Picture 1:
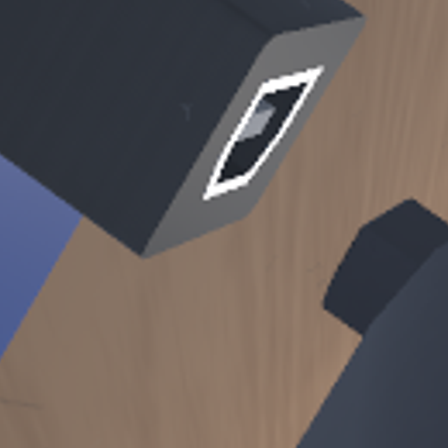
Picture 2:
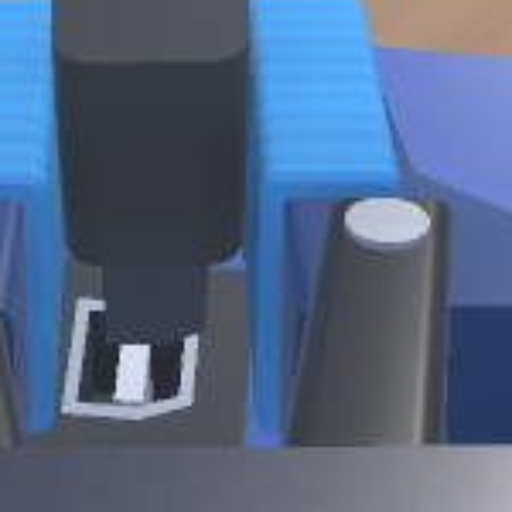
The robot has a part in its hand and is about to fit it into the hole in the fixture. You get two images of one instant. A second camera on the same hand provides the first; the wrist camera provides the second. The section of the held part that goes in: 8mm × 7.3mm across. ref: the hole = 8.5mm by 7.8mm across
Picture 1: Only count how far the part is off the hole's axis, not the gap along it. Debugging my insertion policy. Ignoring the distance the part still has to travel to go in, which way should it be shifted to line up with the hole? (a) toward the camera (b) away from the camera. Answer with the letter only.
b
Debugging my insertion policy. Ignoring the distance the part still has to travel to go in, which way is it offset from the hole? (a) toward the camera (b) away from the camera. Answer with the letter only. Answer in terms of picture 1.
a
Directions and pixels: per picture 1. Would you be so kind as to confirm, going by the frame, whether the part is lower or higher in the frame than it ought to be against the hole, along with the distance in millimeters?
Lower, 3 mm
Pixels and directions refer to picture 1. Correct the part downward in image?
No
